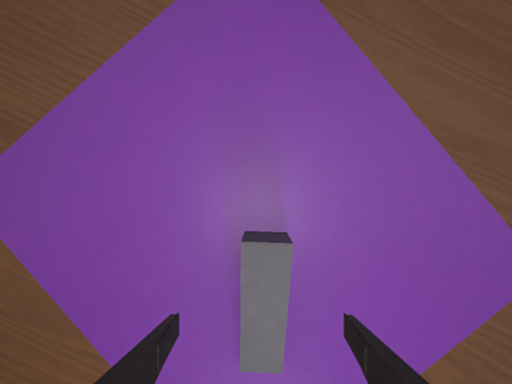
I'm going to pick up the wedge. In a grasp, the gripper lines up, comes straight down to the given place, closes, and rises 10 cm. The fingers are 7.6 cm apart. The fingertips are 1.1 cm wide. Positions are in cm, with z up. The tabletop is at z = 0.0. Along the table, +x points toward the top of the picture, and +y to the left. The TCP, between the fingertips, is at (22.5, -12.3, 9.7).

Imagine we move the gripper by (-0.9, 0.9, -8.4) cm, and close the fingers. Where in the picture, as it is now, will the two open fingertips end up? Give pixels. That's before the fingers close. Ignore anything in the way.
(197, 282) and (298, 282)

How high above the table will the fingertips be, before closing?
1.3 cm

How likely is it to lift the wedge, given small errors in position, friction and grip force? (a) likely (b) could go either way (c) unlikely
a

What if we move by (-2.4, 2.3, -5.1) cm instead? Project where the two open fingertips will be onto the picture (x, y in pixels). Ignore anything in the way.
(165, 322) and (284, 323)

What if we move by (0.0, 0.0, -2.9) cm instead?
(193, 298) and (328, 299)

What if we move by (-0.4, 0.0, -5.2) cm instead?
(201, 291) and (320, 291)
